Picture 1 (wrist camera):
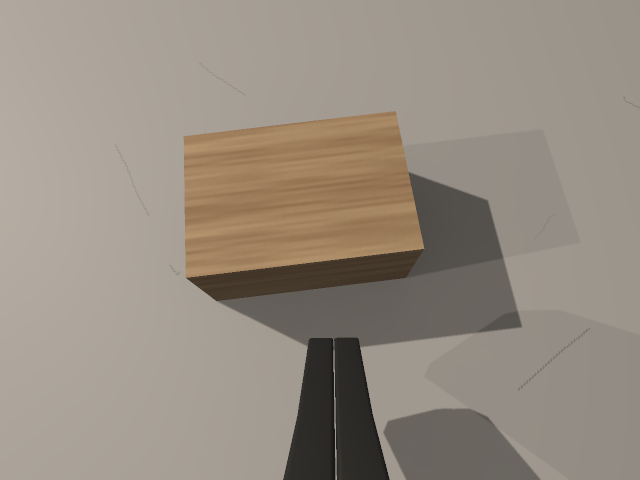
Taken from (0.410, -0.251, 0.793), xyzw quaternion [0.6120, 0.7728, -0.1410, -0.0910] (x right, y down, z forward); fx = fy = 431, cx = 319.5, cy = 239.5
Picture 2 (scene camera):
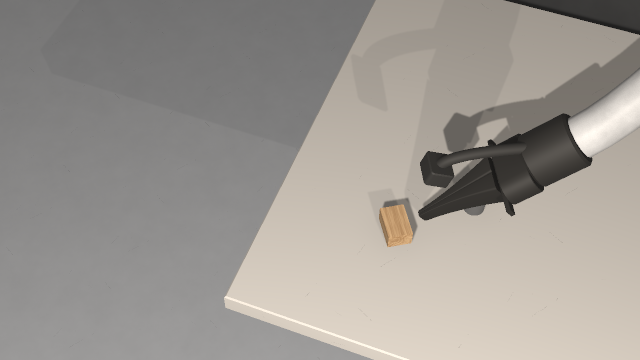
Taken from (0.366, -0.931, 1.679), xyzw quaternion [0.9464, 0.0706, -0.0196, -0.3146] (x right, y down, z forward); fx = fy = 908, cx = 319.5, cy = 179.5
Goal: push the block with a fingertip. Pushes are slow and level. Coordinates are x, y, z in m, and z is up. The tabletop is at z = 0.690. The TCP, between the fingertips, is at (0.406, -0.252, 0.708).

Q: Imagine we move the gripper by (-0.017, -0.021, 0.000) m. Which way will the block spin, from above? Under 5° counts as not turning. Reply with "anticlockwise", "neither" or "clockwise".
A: clockwise

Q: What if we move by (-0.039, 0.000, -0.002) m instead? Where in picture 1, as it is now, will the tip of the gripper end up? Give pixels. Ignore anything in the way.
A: (373, 184)

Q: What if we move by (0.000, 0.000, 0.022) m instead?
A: (333, 352)

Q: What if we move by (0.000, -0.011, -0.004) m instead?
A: (281, 350)
